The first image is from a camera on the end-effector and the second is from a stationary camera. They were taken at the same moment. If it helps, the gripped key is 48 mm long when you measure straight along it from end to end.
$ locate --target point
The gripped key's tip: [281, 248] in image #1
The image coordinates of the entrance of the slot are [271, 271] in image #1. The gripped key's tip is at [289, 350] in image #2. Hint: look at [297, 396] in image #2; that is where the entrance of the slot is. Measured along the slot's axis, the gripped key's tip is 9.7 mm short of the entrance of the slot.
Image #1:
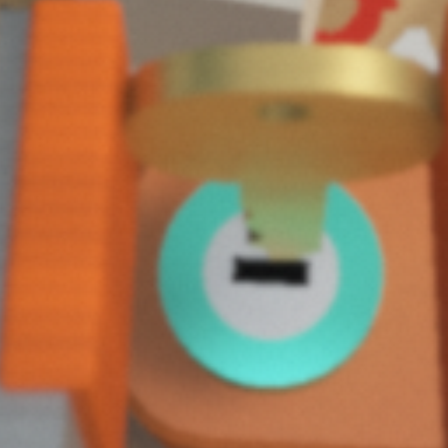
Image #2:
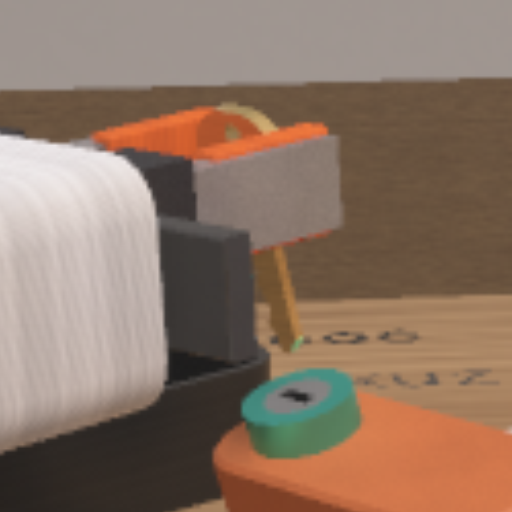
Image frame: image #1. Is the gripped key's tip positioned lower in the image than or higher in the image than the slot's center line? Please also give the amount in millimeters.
0.4 mm higher
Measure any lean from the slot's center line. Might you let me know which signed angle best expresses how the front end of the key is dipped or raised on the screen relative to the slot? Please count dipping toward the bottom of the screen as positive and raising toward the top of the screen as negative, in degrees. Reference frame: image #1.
+3°
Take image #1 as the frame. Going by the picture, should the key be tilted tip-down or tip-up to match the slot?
tip-up
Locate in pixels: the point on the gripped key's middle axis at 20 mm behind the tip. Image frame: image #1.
[282, 187]
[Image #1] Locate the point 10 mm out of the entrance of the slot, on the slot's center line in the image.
[270, 252]
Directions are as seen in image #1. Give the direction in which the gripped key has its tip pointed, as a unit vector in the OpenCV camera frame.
[0.00, 0.34, 0.94]
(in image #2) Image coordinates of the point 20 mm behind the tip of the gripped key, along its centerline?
[266, 251]
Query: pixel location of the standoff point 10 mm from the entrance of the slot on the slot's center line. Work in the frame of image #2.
[283, 349]
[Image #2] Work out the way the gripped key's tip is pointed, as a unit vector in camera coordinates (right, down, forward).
[0.20, 0.87, 0.46]
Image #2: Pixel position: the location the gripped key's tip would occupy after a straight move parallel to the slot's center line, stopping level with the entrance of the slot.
[302, 396]
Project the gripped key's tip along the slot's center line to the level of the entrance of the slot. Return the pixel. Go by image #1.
[281, 267]
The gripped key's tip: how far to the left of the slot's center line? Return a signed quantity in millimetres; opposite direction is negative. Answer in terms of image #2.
-1.0
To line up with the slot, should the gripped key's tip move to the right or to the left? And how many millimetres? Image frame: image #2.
1.0 mm left
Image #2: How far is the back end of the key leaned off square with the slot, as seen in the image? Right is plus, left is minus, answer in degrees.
2°
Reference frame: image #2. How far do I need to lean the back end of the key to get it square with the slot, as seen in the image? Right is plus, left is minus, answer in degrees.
-2°
